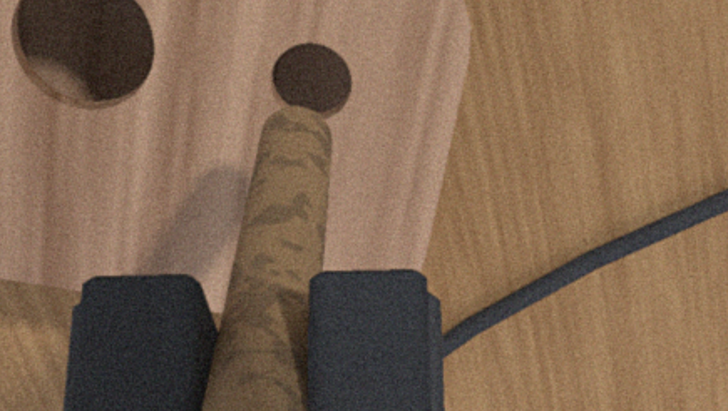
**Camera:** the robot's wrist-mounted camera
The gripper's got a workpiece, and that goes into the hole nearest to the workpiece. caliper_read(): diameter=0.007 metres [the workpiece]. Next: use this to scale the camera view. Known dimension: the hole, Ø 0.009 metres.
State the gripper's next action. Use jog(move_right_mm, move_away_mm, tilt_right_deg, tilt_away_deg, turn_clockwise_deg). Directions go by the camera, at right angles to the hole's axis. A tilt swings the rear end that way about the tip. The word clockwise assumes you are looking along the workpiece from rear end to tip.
jog(0.5, 0.6, 0, 0, 0)
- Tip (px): (296, 140)
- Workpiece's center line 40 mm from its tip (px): (265, 353)
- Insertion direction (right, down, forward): [-0.02, -0.52, 0.85]
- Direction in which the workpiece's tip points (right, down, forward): [-0.03, -0.52, 0.85]
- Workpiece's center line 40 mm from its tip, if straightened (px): (261, 353)
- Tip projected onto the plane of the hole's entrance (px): (307, 76)
